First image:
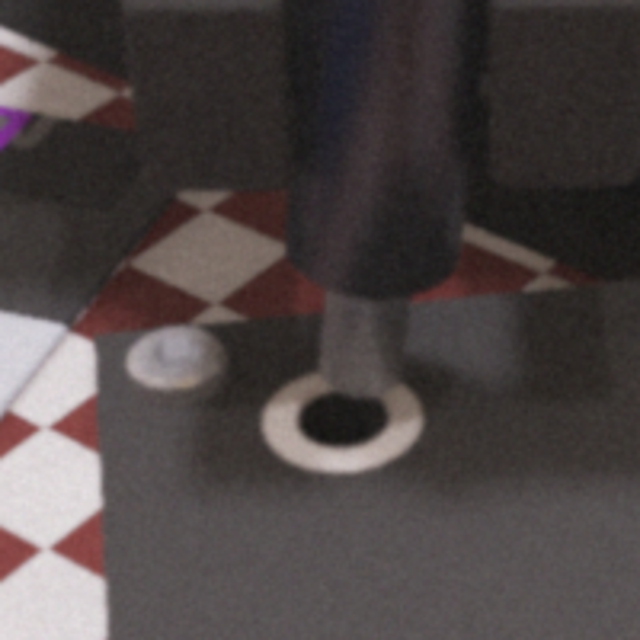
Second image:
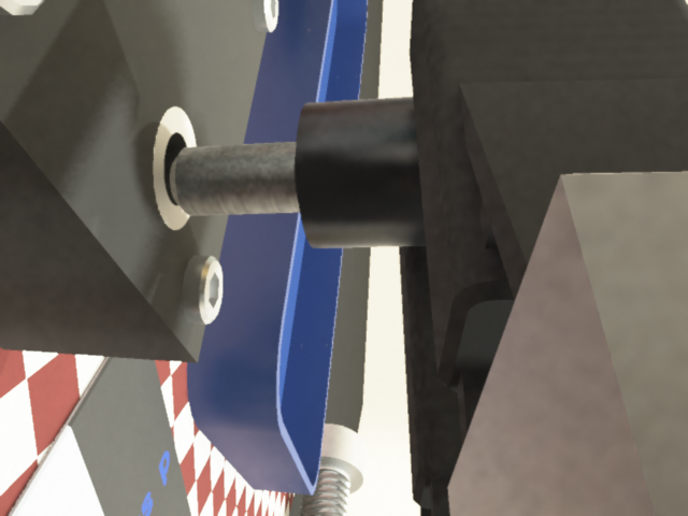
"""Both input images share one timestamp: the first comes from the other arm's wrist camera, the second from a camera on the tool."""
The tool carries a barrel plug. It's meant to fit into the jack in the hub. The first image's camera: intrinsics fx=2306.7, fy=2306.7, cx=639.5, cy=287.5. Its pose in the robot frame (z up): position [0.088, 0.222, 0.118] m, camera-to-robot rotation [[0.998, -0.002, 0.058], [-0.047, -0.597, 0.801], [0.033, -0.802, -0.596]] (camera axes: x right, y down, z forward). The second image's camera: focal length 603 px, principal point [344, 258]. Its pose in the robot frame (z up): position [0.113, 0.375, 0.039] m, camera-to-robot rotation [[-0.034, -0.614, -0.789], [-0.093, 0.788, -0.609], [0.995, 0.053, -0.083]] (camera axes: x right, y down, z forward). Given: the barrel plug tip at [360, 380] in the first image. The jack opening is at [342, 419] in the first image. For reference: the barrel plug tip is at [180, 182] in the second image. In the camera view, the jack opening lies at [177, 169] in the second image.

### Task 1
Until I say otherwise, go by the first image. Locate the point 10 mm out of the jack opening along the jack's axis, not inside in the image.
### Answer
[336, 297]
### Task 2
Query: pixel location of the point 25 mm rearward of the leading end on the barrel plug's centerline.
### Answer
[389, 58]
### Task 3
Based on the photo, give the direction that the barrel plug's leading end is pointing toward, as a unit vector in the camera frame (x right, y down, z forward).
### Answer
[-0.14, 0.79, 0.59]
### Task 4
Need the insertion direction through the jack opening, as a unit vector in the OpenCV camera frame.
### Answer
[-0.03, 0.80, 0.60]
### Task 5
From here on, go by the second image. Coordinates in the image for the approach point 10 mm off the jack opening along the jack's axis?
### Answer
[292, 174]
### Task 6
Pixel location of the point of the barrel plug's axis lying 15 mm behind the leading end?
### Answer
[363, 174]
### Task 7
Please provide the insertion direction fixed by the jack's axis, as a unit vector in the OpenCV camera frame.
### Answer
[-1.00, -0.05, 0.08]
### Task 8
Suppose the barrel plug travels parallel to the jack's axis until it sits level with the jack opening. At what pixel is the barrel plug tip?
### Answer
[165, 181]
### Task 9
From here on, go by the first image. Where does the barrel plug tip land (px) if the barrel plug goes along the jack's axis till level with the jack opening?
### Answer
[361, 394]
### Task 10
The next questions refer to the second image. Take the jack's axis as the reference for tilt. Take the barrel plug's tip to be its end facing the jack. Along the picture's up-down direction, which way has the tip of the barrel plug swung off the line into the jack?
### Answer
Downward
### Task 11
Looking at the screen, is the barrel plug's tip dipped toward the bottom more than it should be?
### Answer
Yes
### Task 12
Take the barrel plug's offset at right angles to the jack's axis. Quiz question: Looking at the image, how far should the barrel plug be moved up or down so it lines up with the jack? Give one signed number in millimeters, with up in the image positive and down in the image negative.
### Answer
+1 mm
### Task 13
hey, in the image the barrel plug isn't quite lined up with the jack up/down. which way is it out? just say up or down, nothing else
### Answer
down
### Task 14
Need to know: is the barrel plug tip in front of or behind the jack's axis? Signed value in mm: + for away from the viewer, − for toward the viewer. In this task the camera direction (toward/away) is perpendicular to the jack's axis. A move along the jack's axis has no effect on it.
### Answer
-3
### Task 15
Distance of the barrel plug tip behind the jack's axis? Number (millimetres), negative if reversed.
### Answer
-3
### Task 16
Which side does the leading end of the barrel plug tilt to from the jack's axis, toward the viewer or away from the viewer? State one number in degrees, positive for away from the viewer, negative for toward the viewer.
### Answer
4.2
